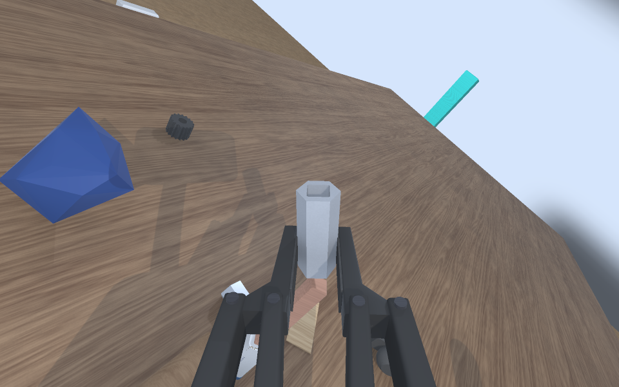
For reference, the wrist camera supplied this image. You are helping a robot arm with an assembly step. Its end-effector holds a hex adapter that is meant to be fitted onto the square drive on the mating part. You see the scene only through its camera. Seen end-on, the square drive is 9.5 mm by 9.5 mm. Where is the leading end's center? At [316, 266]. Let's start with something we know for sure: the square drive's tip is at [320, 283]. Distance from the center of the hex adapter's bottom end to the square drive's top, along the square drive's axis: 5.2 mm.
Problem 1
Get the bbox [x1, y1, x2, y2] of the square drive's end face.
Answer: [313, 274, 326, 293]
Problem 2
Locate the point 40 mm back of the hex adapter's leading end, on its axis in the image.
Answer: [318, 200]
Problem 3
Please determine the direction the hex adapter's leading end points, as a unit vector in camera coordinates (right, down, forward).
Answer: [-0.01, 0.85, 0.52]
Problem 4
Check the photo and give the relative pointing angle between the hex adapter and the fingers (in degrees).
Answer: 90°
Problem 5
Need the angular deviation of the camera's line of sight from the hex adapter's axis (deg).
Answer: 44°
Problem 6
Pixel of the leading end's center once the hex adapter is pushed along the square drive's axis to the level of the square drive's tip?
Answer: [311, 271]
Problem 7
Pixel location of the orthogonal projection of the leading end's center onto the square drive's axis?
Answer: [325, 278]
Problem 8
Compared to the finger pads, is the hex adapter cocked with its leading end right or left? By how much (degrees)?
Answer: 0°
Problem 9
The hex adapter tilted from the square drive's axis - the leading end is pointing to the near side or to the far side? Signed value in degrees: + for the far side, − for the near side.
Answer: +17
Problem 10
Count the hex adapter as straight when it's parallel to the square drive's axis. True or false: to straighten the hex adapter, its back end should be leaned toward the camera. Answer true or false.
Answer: false
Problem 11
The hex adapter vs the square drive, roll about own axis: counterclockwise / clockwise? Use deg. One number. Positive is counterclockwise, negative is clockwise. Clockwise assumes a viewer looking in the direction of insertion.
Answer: 0
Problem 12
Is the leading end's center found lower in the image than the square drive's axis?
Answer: No
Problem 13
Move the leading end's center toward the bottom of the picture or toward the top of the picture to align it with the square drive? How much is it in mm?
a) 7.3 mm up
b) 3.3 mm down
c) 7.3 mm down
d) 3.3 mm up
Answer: c
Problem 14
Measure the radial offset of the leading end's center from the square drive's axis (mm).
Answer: 7.4 mm
